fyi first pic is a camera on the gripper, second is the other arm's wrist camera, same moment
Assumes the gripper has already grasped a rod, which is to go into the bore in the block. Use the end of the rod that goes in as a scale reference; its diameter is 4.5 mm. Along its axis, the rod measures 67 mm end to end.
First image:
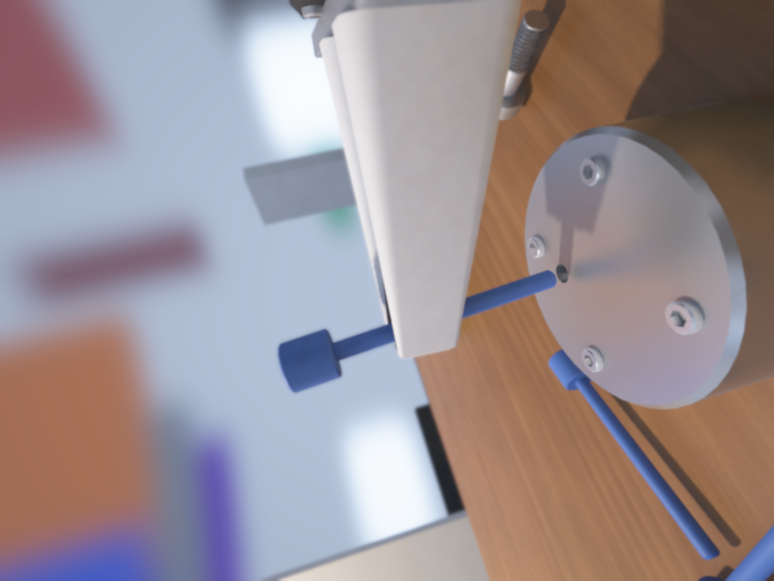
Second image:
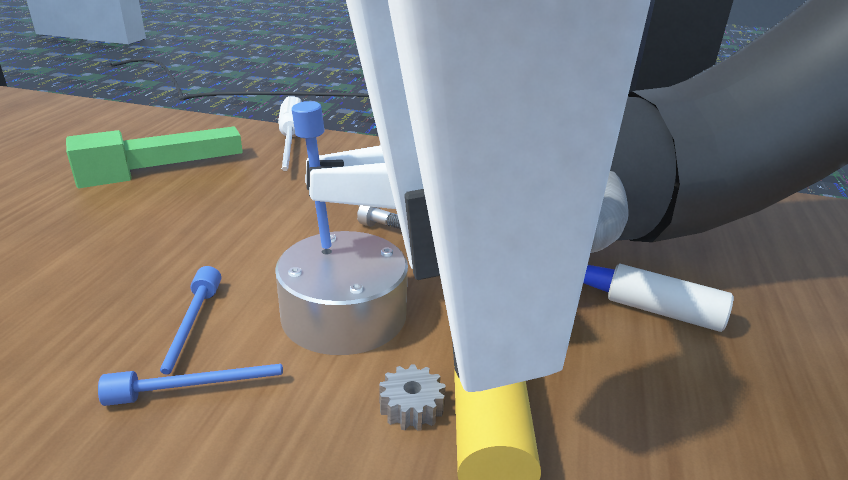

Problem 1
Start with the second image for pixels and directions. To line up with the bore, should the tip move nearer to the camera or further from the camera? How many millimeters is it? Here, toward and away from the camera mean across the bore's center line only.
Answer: 0.7 mm further
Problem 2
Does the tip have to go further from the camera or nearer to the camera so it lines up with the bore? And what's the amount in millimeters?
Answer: 0.7 mm further
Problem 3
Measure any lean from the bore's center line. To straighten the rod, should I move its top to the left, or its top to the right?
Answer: Top to the right
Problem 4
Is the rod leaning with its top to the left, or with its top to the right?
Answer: Top to the left
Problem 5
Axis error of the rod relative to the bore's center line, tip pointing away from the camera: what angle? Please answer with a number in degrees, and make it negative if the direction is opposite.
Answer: 1
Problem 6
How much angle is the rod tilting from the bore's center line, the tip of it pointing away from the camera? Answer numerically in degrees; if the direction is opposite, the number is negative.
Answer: 1
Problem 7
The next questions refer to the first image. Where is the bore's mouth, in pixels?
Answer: (561, 273)
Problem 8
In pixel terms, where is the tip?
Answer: (552, 277)
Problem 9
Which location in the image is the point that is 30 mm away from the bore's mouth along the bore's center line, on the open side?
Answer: (446, 304)
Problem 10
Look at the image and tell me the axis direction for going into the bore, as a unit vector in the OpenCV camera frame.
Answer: [0.96, -0.24, 0.13]
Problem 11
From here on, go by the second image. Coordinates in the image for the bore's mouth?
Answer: (326, 251)
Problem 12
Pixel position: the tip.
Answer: (326, 247)
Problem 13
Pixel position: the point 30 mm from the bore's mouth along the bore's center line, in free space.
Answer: (323, 193)
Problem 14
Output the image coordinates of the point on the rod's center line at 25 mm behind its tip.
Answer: (319, 198)
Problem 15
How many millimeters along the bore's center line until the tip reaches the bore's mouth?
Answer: 3.0 mm
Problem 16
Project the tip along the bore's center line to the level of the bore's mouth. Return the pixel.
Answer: (327, 252)
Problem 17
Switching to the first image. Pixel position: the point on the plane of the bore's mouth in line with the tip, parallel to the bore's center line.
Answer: (563, 274)
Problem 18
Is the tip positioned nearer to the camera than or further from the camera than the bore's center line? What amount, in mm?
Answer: 0.6 mm nearer
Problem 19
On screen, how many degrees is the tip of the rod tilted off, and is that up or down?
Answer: 4°, up
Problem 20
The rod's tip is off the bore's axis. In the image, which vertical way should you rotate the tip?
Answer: Down
